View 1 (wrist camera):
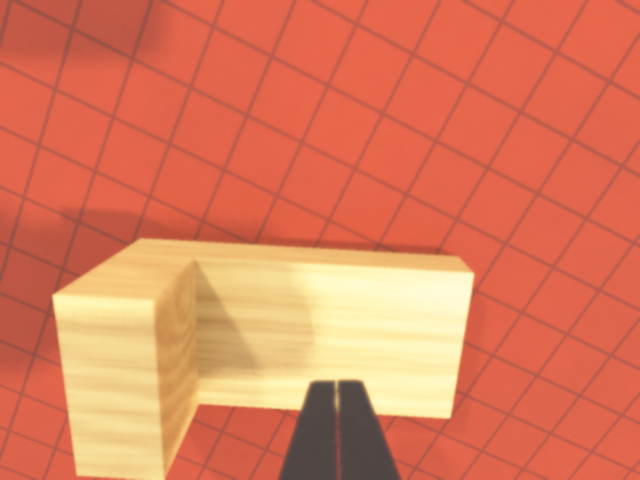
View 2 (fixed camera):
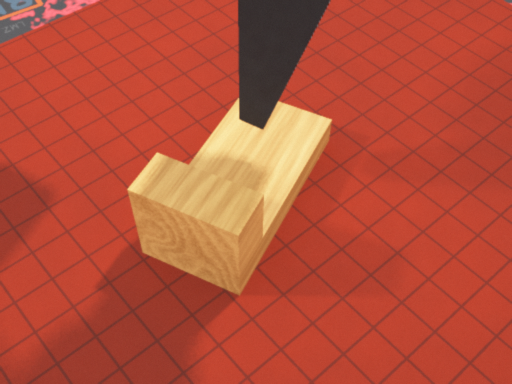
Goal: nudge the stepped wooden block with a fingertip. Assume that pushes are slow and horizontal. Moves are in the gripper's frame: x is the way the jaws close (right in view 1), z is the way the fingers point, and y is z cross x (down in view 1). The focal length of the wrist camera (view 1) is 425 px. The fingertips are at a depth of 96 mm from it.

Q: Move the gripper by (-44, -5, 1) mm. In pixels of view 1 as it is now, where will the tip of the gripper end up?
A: (139, 378)

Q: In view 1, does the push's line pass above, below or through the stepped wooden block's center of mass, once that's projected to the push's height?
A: Through it

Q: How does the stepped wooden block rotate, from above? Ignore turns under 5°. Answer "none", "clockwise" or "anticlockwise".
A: none

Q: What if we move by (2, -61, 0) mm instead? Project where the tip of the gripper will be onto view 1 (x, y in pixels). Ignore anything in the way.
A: (339, 113)
